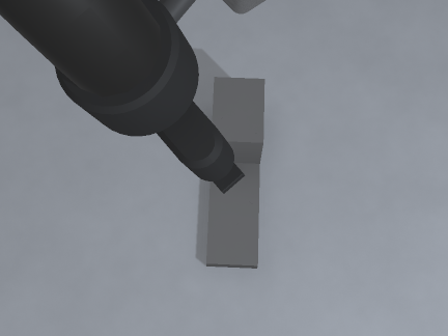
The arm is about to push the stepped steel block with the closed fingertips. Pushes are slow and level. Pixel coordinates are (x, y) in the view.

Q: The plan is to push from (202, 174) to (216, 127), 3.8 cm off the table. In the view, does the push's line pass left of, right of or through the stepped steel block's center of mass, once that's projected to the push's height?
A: Left of it

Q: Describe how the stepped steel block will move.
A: It slides, and turns clockwise by about 15° (seen from above).
